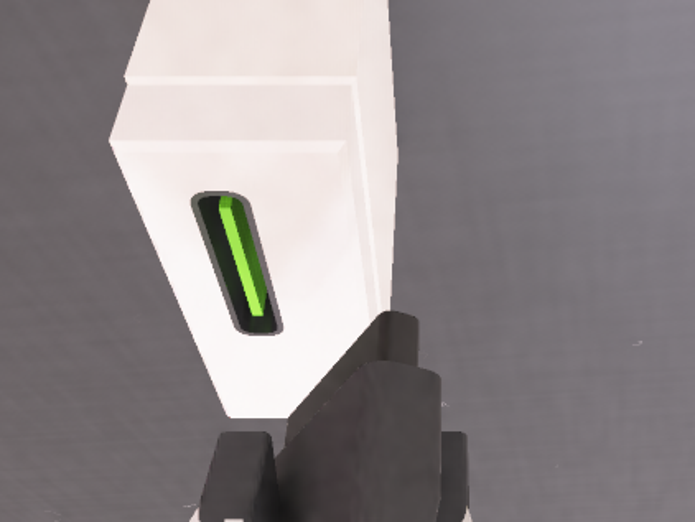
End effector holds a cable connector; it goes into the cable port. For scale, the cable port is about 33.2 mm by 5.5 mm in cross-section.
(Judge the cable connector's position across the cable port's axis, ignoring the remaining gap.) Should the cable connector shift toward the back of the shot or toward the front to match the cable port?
Toward the back

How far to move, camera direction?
3.7 mm away from the camera.

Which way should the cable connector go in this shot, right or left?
It should go left.

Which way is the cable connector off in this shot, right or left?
It's off to the right.

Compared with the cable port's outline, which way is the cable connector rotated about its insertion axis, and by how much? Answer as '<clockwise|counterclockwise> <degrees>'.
clockwise 27

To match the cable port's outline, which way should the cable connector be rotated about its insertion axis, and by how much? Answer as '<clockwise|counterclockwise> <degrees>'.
counterclockwise 27
